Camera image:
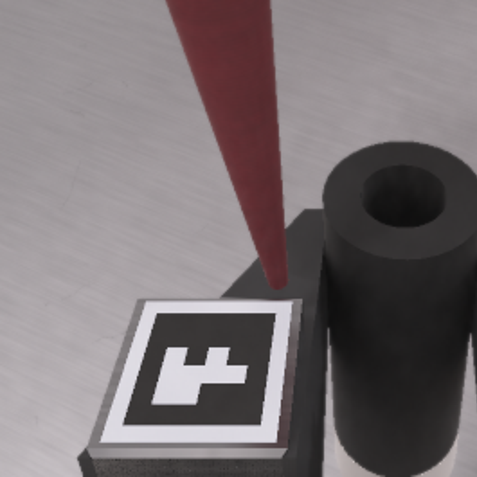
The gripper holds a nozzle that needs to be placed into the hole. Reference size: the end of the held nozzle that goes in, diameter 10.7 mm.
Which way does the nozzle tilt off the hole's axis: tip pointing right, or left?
right

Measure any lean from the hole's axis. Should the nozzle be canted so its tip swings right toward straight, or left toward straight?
Left

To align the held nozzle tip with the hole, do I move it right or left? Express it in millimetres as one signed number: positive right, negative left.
+15

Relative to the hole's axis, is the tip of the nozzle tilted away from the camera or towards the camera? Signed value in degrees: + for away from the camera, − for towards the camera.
+0.2

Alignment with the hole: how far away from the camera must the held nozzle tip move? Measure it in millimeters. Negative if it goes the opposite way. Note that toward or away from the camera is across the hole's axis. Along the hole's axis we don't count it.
+18

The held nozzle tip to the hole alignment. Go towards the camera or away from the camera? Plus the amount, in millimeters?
away, 18 mm

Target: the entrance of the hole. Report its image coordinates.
(403, 194)

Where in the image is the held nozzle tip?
(278, 281)

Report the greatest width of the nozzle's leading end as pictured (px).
20 px

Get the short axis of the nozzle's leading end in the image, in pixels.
16 px

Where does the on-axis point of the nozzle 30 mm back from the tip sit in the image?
(230, 50)

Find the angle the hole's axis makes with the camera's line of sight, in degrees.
44.9°

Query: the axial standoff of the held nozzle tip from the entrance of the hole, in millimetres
6 mm

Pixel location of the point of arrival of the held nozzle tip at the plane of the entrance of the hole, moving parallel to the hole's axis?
(281, 314)
